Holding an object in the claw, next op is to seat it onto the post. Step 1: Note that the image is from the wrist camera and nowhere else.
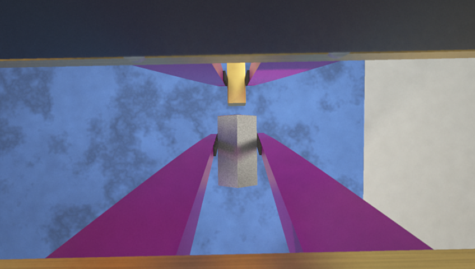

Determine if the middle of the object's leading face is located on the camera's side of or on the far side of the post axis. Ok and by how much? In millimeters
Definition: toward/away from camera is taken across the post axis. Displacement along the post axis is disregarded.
Can't tell exactly from this view: somewhere between 11 mm to the camera's side and 6 mm to the far side. I'd look again from closer, or from another side.

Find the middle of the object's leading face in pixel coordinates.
(237, 117)

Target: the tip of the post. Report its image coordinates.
(236, 104)

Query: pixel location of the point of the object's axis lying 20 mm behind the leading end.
(237, 145)

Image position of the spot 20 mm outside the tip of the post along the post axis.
(237, 132)

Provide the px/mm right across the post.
1.4

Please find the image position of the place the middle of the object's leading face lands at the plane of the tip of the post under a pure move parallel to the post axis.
(236, 104)
